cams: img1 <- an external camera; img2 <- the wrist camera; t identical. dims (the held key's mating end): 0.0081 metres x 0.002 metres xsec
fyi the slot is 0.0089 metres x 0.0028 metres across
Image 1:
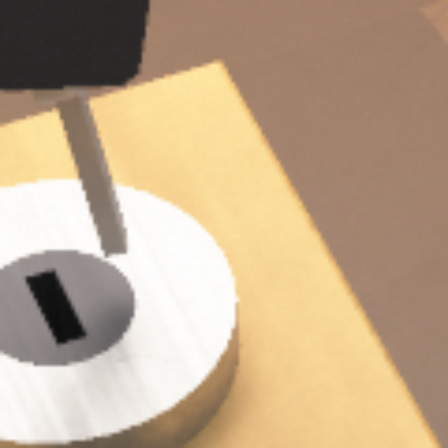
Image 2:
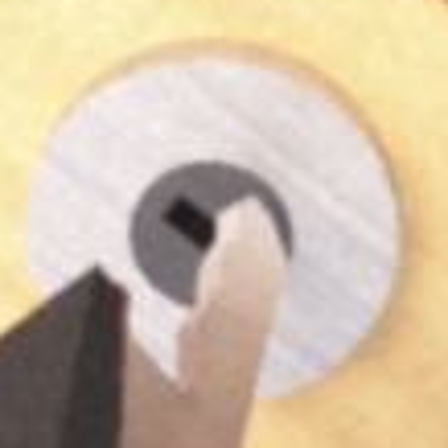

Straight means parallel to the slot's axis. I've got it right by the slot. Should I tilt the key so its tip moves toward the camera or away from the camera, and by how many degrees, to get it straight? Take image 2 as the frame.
Tip away from the camera, 8°
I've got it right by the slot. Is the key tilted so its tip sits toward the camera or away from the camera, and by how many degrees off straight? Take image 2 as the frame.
Tip toward the camera, 8°
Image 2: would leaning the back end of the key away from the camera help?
no
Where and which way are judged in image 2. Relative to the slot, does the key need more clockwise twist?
No.
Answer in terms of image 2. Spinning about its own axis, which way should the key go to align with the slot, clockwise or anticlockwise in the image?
It should go anticlockwise.
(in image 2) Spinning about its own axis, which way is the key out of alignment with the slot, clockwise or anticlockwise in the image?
It's out clockwise.
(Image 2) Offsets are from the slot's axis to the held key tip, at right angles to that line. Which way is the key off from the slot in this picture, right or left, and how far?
Right, 3.0 mm
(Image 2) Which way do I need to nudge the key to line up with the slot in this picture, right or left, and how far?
Left, 3.0 mm
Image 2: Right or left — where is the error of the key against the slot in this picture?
Right
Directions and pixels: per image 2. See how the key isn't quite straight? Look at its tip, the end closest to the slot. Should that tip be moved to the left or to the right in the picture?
Left
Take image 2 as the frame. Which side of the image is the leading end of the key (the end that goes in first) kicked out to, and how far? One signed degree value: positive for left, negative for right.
-3°
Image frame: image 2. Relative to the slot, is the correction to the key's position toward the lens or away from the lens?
Away from the lens
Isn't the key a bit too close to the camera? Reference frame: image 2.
Yes
